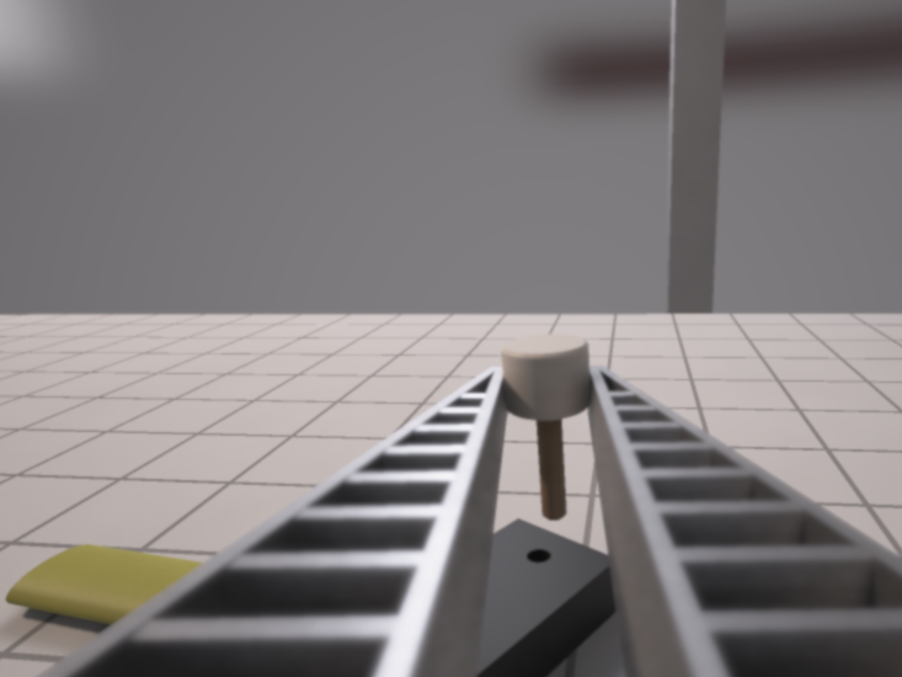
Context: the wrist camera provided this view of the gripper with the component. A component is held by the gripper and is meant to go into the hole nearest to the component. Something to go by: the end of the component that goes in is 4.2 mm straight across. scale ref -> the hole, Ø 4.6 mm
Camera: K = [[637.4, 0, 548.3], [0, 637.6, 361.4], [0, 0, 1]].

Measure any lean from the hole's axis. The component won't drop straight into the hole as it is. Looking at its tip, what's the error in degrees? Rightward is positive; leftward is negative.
+2°

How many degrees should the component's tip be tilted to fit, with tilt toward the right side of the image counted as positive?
-2°

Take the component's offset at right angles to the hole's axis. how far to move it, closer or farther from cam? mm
farther, 8 mm

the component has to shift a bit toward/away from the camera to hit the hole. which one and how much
away, 8 mm

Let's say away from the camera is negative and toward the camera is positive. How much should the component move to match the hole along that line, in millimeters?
-8 mm

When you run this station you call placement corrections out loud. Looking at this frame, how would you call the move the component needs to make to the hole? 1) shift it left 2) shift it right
1
